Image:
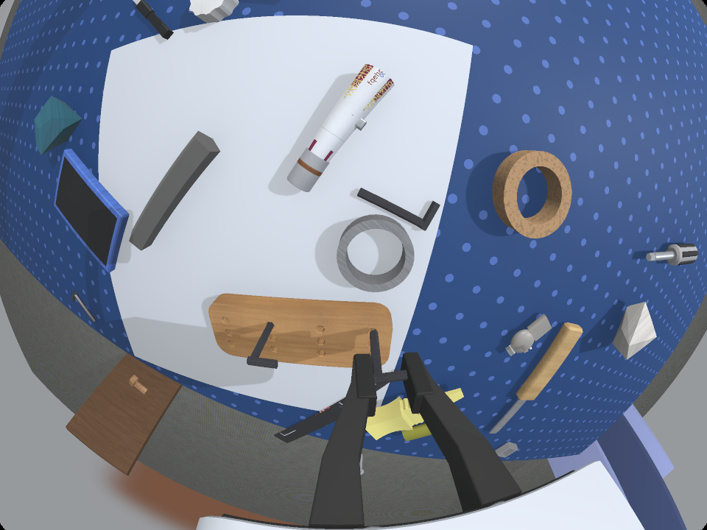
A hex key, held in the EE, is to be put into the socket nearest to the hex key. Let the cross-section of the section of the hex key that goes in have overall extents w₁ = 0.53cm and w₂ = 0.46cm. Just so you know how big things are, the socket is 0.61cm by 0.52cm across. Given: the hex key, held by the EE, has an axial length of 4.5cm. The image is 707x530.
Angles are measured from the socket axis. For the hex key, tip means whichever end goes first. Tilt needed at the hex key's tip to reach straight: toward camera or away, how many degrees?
Toward, 3°
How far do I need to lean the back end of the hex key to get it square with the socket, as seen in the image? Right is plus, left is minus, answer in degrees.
-2°
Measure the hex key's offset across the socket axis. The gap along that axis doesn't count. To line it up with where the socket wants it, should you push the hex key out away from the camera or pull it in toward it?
Push out
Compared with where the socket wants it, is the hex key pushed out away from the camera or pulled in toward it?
Pulled in
